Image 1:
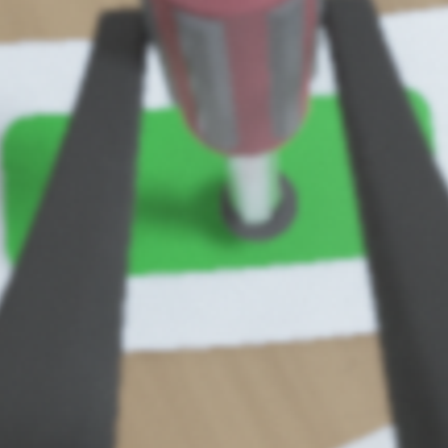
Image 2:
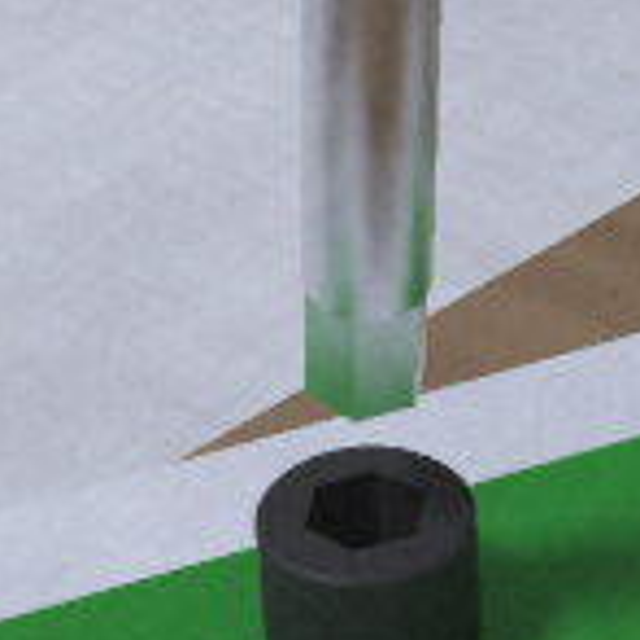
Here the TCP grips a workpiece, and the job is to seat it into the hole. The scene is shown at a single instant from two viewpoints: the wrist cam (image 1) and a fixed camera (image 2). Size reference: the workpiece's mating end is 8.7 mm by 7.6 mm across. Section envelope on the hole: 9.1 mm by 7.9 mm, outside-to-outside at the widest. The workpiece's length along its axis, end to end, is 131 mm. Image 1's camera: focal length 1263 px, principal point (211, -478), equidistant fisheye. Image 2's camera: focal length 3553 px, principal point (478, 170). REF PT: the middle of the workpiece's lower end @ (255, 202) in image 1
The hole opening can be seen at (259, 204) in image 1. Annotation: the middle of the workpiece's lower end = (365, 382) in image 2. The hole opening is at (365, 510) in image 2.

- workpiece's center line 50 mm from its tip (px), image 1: (248, 136)
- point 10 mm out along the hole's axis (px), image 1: (258, 202)
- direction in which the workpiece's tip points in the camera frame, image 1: [0.05, 0.68, 0.73]
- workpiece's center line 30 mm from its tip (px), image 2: (370, 41)
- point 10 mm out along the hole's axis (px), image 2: (357, 393)
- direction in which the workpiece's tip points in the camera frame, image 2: [-0.03, 0.74, 0.67]
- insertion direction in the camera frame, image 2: [0.03, 0.84, 0.54]
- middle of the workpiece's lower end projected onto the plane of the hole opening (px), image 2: (373, 507)
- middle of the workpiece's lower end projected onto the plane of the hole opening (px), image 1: (256, 204)
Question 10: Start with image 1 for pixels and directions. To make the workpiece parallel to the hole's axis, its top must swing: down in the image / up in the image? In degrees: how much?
down, 10 degrees
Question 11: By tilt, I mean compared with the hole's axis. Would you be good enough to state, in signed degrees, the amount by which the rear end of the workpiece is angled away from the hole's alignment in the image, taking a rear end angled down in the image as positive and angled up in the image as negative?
-10°
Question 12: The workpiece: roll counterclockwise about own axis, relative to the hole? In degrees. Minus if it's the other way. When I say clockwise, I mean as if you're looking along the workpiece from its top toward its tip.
-1
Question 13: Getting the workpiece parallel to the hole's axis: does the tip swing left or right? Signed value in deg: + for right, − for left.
-1
